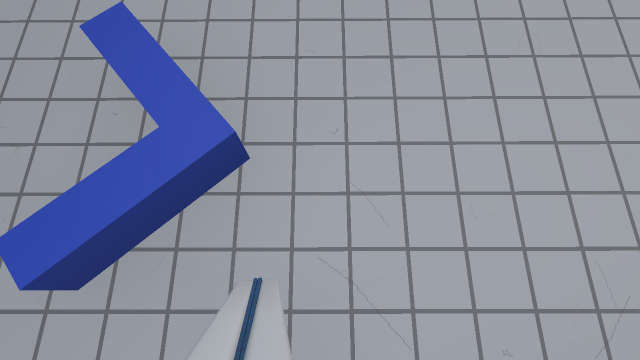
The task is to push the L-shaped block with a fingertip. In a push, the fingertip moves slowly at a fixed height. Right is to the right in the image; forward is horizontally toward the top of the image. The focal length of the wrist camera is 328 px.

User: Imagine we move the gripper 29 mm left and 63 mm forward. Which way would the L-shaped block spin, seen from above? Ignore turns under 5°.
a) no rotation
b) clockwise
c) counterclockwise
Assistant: c
